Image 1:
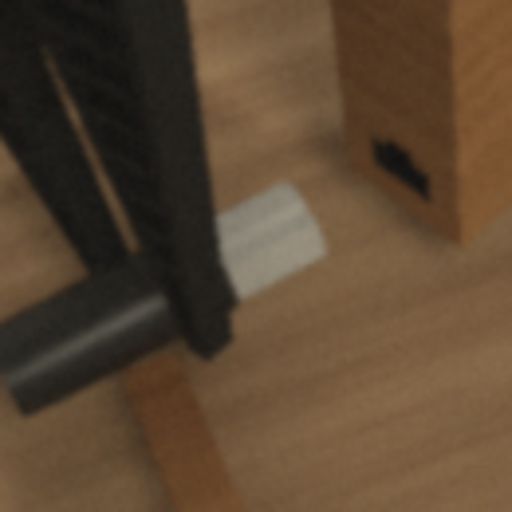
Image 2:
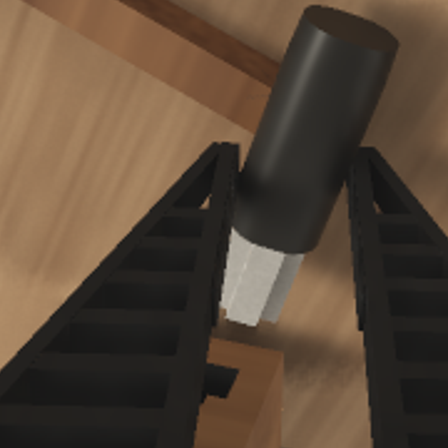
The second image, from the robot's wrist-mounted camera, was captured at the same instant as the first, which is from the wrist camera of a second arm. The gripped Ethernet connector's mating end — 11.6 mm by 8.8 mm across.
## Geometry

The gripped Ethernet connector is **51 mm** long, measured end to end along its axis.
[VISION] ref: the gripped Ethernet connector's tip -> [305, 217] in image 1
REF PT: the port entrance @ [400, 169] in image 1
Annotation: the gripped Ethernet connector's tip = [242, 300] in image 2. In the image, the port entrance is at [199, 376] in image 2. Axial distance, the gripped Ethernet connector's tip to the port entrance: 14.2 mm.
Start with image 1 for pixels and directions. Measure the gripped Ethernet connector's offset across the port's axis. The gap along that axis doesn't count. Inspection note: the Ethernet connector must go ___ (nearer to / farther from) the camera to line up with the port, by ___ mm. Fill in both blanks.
Nearer to, 6.0 mm
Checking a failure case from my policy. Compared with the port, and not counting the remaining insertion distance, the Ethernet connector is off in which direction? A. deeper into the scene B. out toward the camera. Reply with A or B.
A
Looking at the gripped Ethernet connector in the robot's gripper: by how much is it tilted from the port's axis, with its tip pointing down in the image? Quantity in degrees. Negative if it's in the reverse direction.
13
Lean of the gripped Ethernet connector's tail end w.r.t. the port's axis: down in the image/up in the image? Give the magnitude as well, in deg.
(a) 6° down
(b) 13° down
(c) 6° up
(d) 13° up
d
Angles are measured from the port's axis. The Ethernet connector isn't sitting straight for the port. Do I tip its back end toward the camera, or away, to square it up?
Toward
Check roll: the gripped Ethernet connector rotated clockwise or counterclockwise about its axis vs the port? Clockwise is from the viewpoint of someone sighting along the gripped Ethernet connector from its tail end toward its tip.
counterclockwise
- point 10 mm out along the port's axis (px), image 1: [354, 209]
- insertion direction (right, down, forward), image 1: [0.67, -0.63, 0.38]
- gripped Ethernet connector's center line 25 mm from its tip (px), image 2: [292, 175]
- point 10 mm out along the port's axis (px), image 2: [199, 327]
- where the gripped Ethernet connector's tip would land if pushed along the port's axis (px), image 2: [241, 370]
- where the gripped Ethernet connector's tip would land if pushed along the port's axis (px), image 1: [371, 160]
